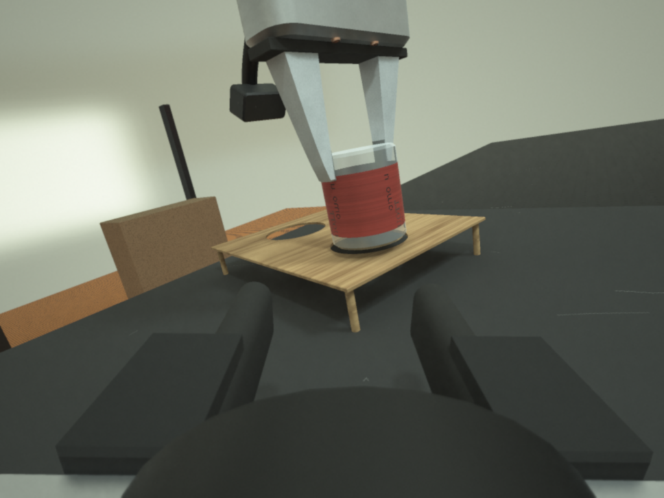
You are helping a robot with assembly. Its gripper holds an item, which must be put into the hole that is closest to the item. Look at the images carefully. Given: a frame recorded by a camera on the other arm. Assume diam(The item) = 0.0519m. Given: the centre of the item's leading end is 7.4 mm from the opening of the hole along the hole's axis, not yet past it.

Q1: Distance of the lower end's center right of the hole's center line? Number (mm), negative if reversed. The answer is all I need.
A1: 1.2
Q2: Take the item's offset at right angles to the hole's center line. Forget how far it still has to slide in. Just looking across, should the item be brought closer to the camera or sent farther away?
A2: farther away
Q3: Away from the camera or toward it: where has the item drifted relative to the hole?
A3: Toward it
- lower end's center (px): [369, 238]
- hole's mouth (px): [368, 240]
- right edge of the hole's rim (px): [407, 234]
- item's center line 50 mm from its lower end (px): [357, 166]
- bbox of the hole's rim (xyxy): [329, 229, 408, 254]
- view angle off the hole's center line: 74 degrees
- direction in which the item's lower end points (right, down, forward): [0.19, 0.94, 0.30]
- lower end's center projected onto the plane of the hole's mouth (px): [371, 248]
